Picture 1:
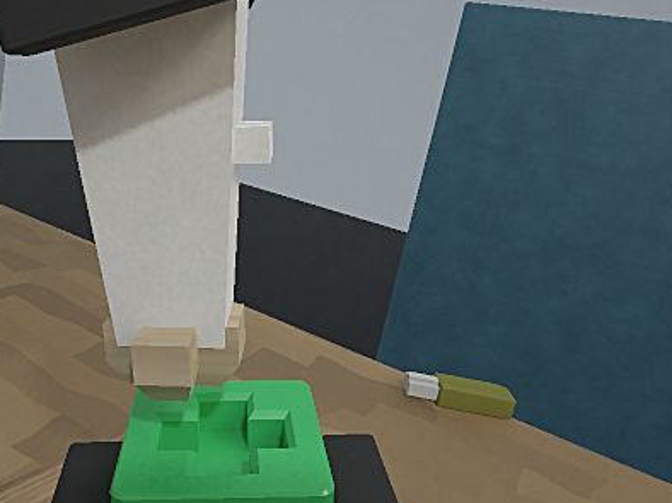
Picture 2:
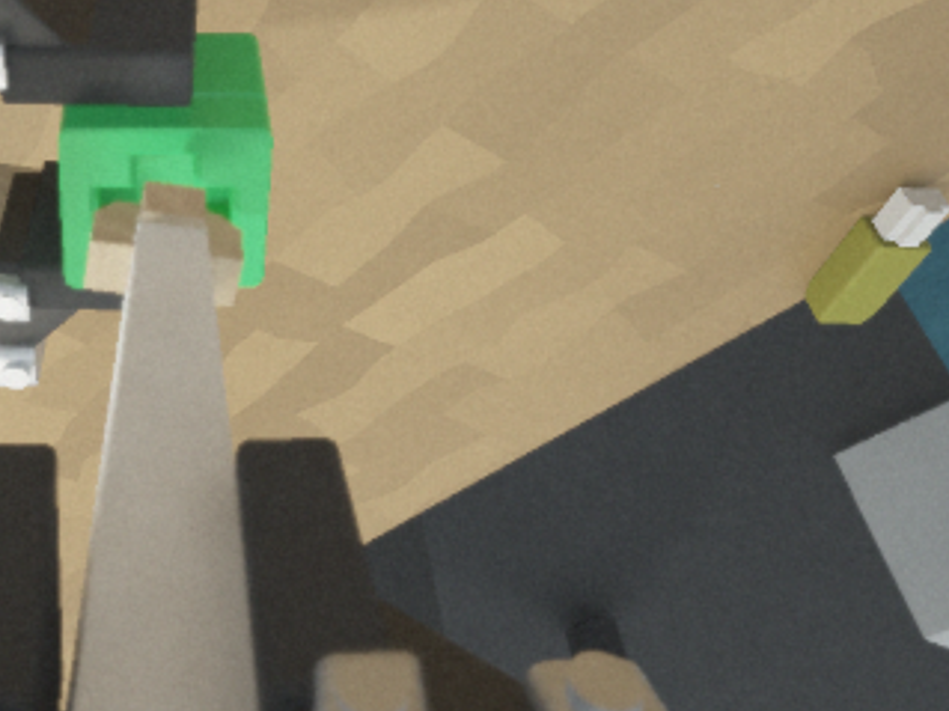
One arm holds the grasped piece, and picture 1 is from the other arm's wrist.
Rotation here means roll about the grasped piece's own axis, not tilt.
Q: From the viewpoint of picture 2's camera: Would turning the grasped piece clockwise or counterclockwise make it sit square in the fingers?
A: Counterclockwise
